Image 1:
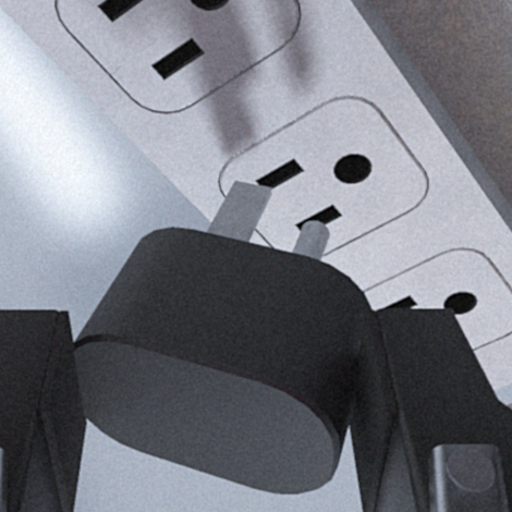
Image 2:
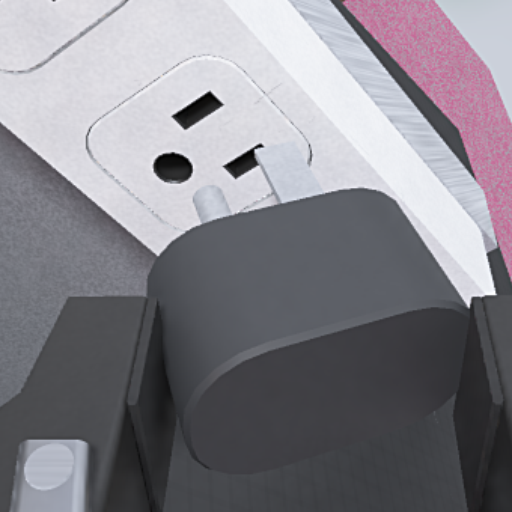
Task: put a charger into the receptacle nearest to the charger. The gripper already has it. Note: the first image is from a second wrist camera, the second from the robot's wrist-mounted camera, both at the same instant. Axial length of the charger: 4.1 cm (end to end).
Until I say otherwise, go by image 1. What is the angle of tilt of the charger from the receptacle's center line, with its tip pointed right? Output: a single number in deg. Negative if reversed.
+19
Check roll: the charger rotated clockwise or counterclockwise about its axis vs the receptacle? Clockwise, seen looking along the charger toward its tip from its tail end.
Clockwise
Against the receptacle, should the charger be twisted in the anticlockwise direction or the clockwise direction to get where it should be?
anticlockwise
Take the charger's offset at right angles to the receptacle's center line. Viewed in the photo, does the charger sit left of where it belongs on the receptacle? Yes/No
Yes
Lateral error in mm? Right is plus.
-7.9 mm
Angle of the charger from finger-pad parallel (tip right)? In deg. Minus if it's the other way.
+20
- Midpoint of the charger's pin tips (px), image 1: (282, 222)
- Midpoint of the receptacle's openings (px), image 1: (323, 185)
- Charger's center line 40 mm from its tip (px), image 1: (197, 412)
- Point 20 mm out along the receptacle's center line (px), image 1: (337, 263)
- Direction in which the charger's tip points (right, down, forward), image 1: [0.34, -0.57, 0.75]
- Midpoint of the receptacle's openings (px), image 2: (199, 151)
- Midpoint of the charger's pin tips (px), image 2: (243, 187)
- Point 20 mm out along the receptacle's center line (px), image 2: (184, 233)
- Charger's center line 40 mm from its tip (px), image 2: (336, 385)
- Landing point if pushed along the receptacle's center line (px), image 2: (247, 149)
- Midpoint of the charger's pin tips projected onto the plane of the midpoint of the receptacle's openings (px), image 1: (278, 186)
